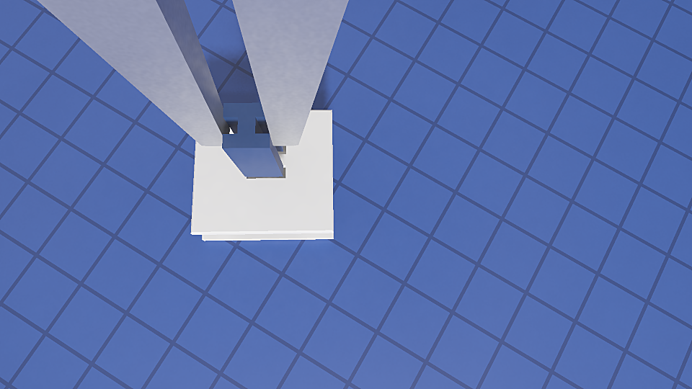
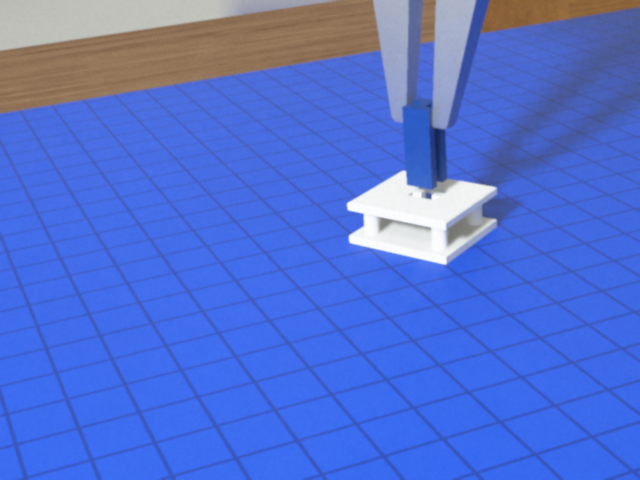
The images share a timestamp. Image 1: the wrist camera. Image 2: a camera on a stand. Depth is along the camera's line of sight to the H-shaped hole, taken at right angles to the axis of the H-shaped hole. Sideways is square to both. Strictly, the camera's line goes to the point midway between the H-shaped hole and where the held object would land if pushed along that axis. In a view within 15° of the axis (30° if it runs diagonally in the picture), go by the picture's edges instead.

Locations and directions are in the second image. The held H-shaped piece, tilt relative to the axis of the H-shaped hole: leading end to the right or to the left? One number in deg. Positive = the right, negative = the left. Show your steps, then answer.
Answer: Leading end at (427, 182)
20 mm back along its center line: (424, 124)
If it were straight, that would be at (425, 124)
The difference has a component of 1.3 px to the left
At about 3.12 px/mm, that's 1.3 / 3.12 = 0.4 mm
Its top leans asin(0.4 / 20) = 1° that way, so its leading end points to the right
=> +1
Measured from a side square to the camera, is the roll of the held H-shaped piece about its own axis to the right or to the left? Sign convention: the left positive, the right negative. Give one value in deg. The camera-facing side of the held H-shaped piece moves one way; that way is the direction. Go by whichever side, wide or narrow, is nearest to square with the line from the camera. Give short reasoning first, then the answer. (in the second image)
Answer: Across its leading end, its midline runs from (414, 179) to (439, 184)
Square to the camera, that would run from (412, 183) to (441, 181)
So it's rolled about 32° to the left
=> +32
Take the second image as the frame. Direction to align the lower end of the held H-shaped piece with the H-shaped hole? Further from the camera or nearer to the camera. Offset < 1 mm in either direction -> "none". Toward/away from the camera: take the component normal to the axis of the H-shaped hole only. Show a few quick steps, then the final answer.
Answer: The second image: leading end at (427, 182), H-shaped hole at (428, 192)
The first image: leading end at (264, 158), H-shaped hole at (266, 159)
Let g be the gap along the axis, d the offset away from the second image's camera, and s the offset to the right in the second image
s ≈ -0.5 mm
In the second image it looks 3.4 mm out along the axis: 0.93 g + 0.36 d = 3.4
In the first image it looks 0.5 mm out along the axis: 0.32 g + 0.94 d + 0.12 s = 0.5
Solving: g = 3.9 mm, d = -0.7 mm
=> none
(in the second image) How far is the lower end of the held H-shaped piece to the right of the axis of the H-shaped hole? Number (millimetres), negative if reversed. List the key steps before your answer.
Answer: Leading end at (427, 182), H-shaped hole at (428, 192)
Gap along the axis ≈ 4.0 mm
Pushed straight in, it lands at (427, 193)
Its miss has a component of 1.4 px to the left
Scale that way ≈ 3.04 px/mm
Offset = 1.4 / 3.04 = 0.5 mm
=> -0.5
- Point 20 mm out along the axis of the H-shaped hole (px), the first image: (254, 134)
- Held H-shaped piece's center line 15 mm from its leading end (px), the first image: (255, 141)
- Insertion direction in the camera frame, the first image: [-0.03, 0.22, 0.97]
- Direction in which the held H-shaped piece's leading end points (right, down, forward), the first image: [-0.03, 0.18, 0.98]
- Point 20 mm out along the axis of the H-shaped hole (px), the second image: (427, 134)
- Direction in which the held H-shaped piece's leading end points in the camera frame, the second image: [0.09, 0.90, 0.43]
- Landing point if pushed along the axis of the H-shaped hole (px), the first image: (266, 162)
